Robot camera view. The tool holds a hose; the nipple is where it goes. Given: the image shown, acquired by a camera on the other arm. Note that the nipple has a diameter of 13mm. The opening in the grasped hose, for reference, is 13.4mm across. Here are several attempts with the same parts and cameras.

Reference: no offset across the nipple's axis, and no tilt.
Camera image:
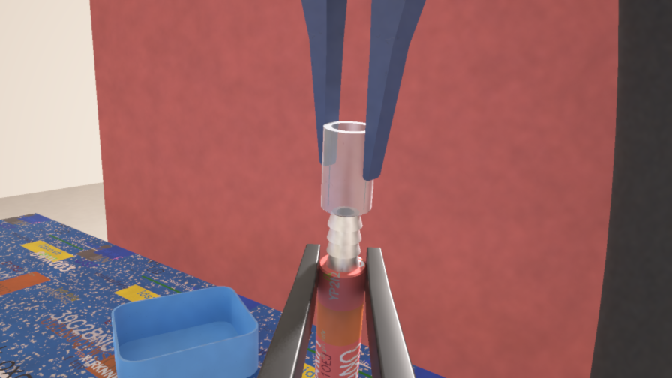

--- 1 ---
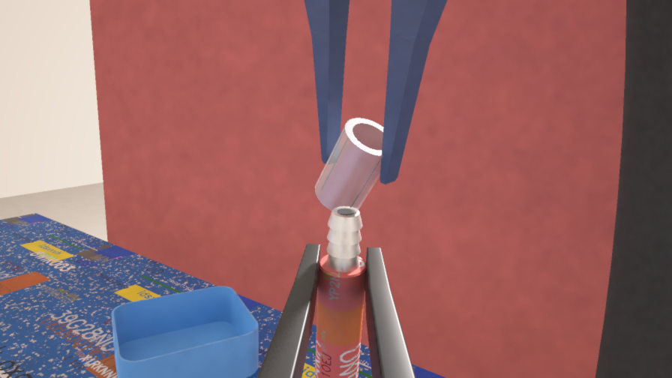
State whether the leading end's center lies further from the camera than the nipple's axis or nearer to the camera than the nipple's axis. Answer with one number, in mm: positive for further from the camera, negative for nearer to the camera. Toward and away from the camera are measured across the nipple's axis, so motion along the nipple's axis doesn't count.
+4.3
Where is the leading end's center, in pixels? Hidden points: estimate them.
(338,195)
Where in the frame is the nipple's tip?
(345,211)
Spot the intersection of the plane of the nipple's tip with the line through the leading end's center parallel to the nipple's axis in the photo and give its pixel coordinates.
(337,206)
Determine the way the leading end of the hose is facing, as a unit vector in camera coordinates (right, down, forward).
[-0.37, 0.67, 0.64]
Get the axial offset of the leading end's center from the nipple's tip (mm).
4.6 mm

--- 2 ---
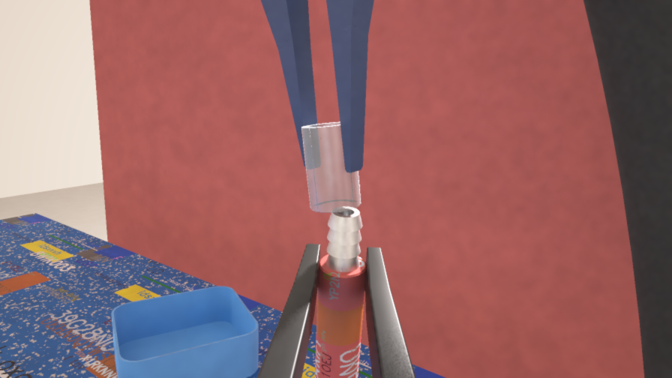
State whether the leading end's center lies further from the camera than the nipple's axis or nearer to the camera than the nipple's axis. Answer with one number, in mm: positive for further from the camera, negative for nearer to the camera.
-0.6
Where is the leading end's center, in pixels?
(335,205)
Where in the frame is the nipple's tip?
(345,211)
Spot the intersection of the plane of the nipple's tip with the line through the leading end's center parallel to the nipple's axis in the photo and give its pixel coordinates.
(335,211)
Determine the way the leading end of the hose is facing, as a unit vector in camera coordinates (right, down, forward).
[0.09, 0.97, 0.22]
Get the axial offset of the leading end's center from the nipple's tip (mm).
2.4 mm

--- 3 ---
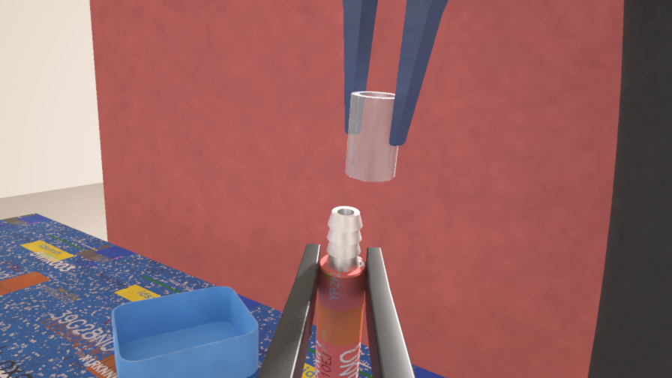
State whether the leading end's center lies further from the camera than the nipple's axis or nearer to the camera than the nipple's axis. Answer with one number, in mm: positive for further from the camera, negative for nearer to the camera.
+8.8
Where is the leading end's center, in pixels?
(369,174)
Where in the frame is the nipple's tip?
(345,211)
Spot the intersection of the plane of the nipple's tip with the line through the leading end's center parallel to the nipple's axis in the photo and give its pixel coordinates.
(367,204)
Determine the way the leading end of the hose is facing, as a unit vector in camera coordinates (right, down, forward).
[-0.06, 0.94, 0.33]
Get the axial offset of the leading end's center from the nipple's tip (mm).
12.2 mm

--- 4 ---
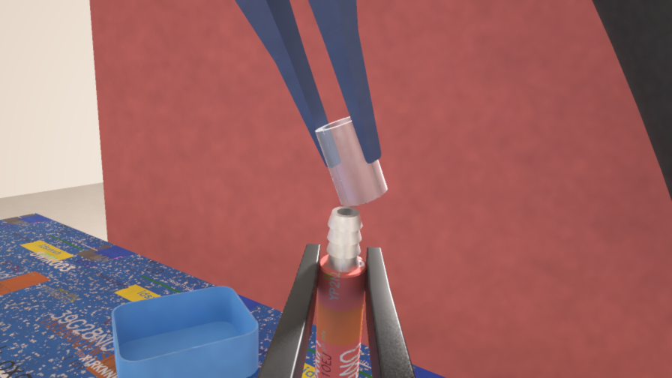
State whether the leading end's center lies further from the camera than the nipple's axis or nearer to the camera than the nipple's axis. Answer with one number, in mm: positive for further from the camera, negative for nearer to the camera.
+7.8
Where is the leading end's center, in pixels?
(364,196)
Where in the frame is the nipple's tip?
(345,211)
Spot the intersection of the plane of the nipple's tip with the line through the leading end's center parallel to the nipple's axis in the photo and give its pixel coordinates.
(363,204)
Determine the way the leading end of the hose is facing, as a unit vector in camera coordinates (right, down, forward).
[0.33, 0.91, 0.25]
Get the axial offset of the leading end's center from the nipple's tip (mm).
3.5 mm

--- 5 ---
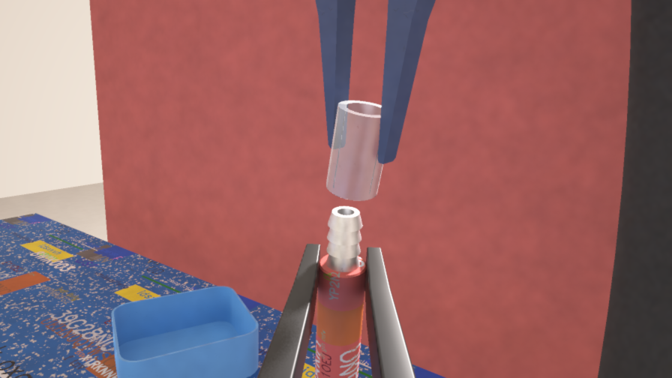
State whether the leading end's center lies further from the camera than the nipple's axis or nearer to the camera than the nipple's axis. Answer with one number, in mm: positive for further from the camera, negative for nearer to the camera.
-1.1
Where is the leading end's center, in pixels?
(351,188)
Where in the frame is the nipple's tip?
(345,211)
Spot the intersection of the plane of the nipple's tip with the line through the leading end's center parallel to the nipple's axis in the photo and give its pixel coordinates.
(350,213)
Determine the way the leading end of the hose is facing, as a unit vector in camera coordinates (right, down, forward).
[-0.14, 0.89, 0.43]
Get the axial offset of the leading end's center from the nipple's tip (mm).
9.6 mm

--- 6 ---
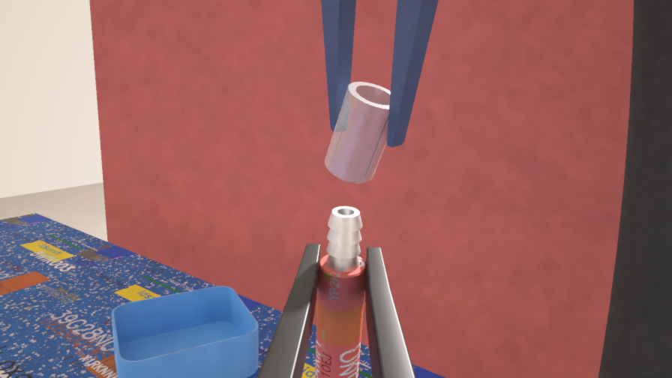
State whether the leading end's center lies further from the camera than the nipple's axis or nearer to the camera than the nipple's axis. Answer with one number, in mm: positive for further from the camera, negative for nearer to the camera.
+4.2
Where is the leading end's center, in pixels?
(349,168)
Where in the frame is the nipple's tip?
(345,211)
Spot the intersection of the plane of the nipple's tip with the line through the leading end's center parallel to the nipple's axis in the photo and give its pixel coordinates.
(346,207)
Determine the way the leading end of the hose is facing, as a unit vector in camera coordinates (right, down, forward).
[-0.27, 0.78, 0.56]
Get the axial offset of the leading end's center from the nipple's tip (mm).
15.6 mm

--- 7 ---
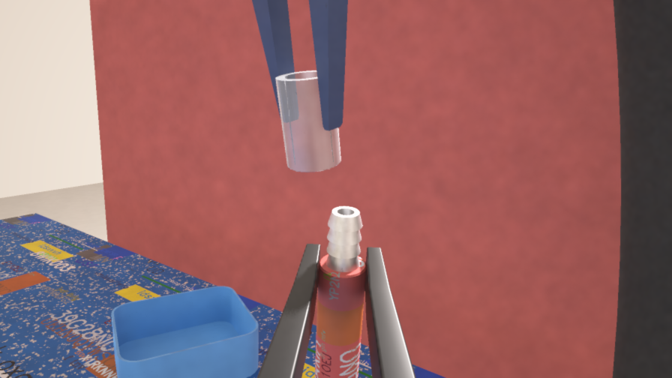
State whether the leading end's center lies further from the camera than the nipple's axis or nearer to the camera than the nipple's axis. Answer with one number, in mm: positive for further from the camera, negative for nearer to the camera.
-3.5
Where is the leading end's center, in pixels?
(314,162)
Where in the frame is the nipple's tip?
(345,211)
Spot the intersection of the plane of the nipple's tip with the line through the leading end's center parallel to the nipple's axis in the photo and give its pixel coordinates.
(312,214)
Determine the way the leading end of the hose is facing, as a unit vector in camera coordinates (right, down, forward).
[0.08, 0.91, 0.40]
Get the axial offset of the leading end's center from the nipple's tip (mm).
19.5 mm
